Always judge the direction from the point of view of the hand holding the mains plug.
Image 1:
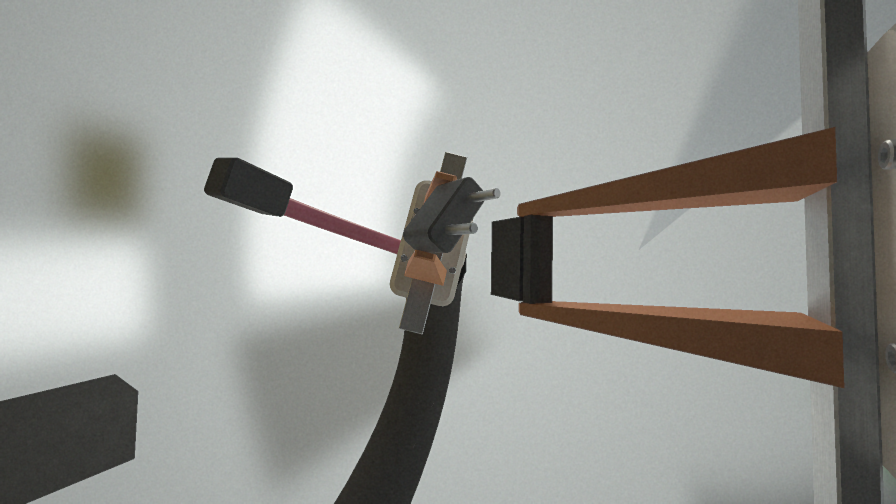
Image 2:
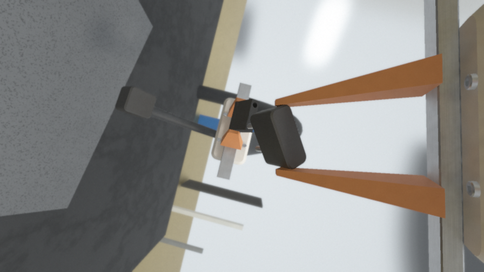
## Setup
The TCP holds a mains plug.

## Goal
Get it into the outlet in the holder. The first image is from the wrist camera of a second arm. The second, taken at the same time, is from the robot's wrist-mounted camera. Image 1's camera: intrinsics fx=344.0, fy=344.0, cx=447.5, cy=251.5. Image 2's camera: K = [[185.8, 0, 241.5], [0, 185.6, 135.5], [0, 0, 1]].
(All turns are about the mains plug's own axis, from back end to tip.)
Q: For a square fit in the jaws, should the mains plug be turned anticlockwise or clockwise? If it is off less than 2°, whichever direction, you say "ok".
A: clockwise
